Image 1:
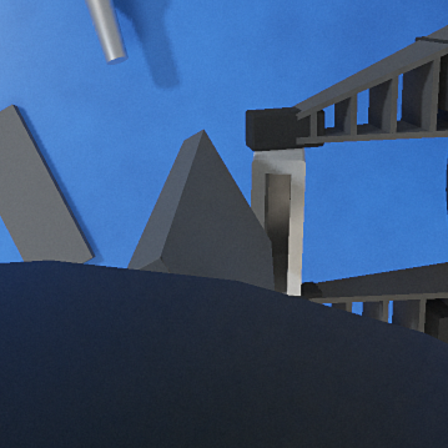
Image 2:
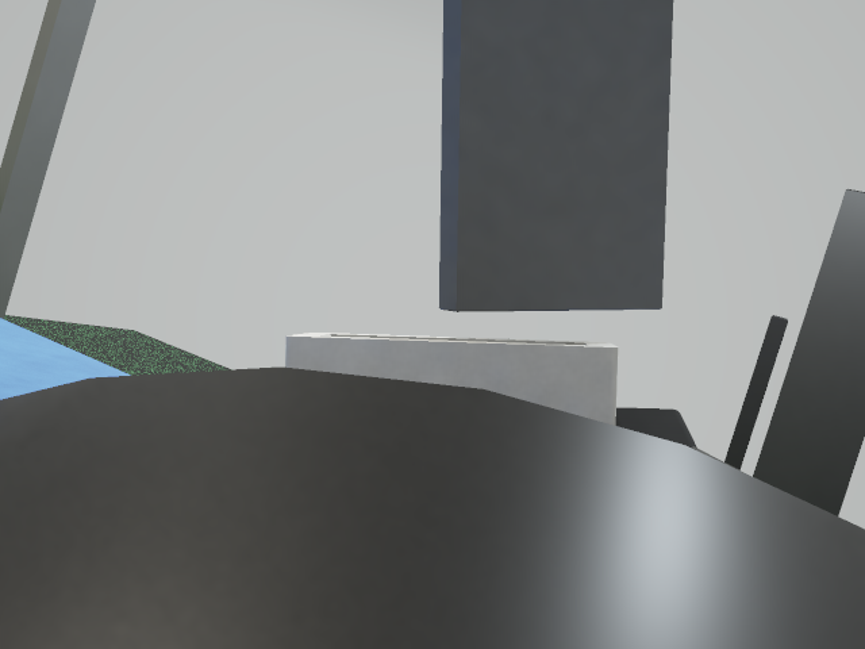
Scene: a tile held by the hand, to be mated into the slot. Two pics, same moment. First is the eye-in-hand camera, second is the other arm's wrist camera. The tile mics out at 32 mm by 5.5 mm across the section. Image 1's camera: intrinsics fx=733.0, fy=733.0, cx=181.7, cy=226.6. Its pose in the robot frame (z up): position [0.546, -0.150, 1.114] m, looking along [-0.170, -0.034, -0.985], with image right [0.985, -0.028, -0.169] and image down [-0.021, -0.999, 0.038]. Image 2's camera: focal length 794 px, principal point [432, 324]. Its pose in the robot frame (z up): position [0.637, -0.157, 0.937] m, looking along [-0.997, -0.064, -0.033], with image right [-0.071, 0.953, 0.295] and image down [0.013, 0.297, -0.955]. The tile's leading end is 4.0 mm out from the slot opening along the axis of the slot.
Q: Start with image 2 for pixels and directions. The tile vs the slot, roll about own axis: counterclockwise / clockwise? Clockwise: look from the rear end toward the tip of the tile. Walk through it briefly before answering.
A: Across its tip, its midline runs from [447, 310] to [649, 308]
Matched to the slot, that would run from [438, 307] to [674, 312]
So it's rolled about 30° counterclockwise
Final answer: Counterclockwise

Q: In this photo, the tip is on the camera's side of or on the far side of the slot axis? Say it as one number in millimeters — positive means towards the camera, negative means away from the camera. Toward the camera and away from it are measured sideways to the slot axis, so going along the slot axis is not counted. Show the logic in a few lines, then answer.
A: Image 2: tip at [554, 309], slot at [452, 339]
Image 1: tip at [228, 191], slot at [276, 238]
Let g be the gap along the axis, d the offset away from image 2's camera, and s the offset to the right in image 2
s ≈ 13.1 mm
In image 2 it looks 4.5 mm out along the axis: 1.0 g + 0.05 d = 4.5
In image 1 it looks -12.1 mm across the axis (right is positive): -1.0 d - 0.08 s = -12.1
Solving: g = 3.9 mm, d = 11.1 mm
Final answer: -11.1

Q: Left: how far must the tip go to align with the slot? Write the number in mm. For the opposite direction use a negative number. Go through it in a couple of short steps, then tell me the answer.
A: Tip at [554, 309], slot at [452, 339]
Gap along the axis ≈ 4.0 mm
Pushed straight in, it lands at [553, 338]
Its miss has a component of 100.4 px right
Scale that way ≈ 7.68 px/mm
Offset = 100.4 / 7.68 = 13.1 mm
Final answer: 13.1

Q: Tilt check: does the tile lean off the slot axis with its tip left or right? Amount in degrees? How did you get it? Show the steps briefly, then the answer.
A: Tip at [554, 309]
30 mm back along its center line: [560, 85]
If it were straight, that would be at [561, 88]
The difference has a component of 2.1 px left
At about 7.49 px/mm, that's 2.1 / 7.49 = 0.3 mm
Its rear end leans asin(0.3 / 30) = 1° that way, so its tip points right
Final answer: Right, 1°

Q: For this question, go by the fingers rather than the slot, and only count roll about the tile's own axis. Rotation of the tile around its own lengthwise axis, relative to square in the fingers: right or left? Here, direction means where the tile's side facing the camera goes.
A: Right

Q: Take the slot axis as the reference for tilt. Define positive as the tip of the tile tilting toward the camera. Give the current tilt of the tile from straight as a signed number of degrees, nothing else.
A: -3

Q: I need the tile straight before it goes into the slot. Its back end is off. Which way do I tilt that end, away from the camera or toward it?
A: Away from the camera.
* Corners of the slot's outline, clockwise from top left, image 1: [265, 173], [291, 174], [287, 299], [262, 298]
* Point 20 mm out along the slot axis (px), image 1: [274, 267]
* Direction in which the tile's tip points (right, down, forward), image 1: [0.09, -0.31, 0.95]
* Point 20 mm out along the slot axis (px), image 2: [457, 177]
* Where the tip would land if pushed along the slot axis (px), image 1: [229, 187]
